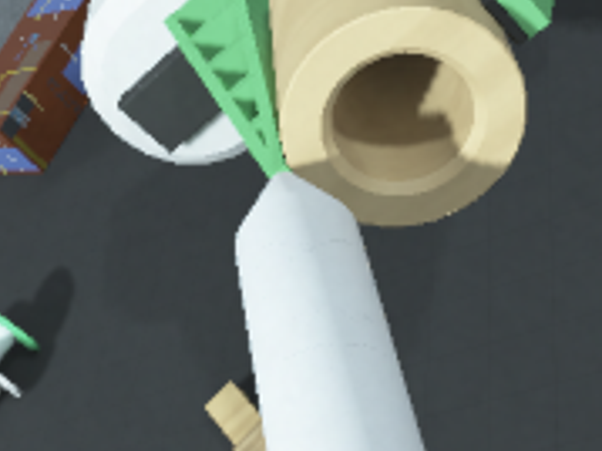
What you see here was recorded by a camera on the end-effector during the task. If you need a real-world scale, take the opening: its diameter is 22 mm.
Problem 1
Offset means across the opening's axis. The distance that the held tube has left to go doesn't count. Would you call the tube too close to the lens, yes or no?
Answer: No

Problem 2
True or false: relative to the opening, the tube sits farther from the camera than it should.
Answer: True

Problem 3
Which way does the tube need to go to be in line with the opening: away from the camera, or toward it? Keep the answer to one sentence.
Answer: It needs to go toward the camera.

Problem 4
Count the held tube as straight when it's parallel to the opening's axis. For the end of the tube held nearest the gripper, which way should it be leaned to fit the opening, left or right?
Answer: left

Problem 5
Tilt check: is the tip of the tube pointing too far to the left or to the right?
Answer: left

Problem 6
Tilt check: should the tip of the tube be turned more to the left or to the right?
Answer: right

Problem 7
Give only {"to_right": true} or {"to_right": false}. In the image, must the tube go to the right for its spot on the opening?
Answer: {"to_right": true}
